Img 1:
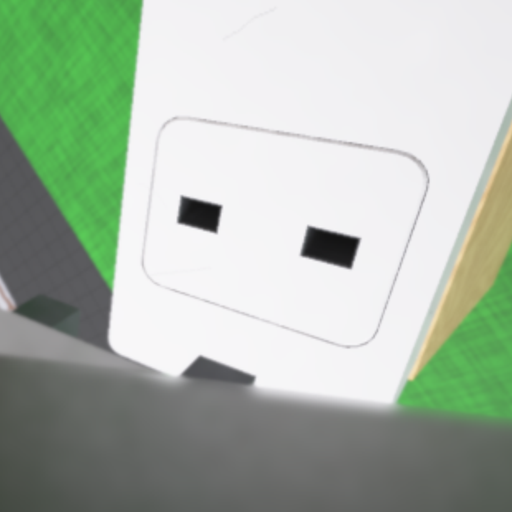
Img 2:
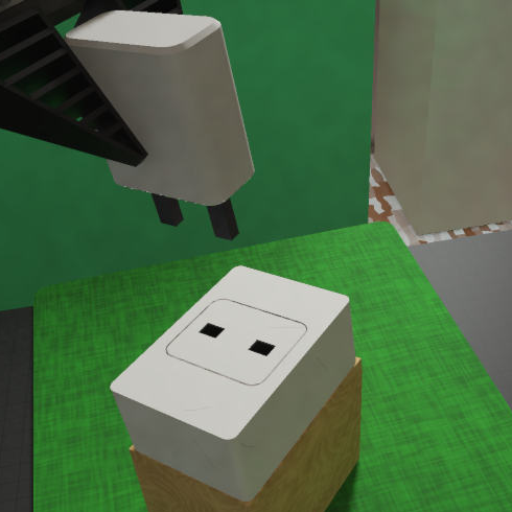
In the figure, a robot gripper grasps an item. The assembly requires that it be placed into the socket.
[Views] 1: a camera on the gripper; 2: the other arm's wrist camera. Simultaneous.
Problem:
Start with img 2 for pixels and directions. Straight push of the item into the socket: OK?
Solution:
Not yet. Swing the item's back end 2° right, pivoting on its tip. Shift the item 3 mm right. Then push it straight in.
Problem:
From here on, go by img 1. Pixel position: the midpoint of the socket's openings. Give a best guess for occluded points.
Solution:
(260, 229)
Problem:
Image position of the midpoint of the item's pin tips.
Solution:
(136, 342)
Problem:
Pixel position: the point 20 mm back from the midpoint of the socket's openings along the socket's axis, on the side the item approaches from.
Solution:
(210, 271)
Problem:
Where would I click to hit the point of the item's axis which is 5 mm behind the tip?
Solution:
(115, 359)
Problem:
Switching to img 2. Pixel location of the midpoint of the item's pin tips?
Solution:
(199, 229)
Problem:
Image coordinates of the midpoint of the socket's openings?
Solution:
(236, 338)
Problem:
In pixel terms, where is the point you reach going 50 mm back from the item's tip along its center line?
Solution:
(153, 77)
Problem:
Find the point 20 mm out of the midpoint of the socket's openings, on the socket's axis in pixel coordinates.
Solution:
(225, 294)
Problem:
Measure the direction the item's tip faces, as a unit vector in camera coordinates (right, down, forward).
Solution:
[0.15, 0.76, 0.63]
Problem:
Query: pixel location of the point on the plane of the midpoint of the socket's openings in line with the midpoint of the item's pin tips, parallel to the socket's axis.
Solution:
(227, 340)
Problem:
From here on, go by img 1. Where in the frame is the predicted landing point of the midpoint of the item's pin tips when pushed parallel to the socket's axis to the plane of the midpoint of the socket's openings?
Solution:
(276, 223)
